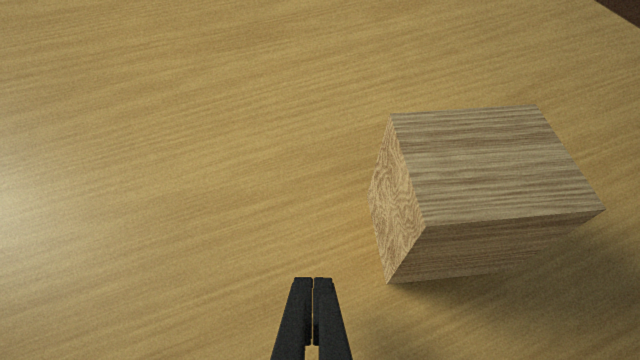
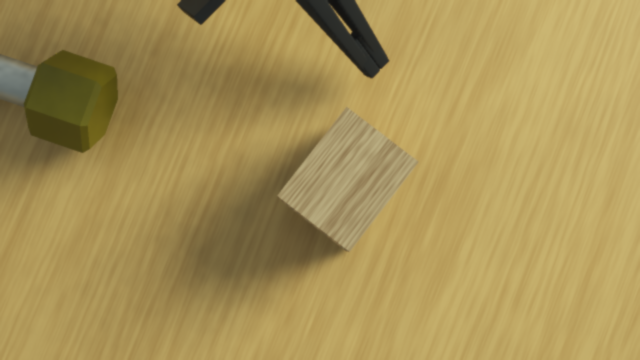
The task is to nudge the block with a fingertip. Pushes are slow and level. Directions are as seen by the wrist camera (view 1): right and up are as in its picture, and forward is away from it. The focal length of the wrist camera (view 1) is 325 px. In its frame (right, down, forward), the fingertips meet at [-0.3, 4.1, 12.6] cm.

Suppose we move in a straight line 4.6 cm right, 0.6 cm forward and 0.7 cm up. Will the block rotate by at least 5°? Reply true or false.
true
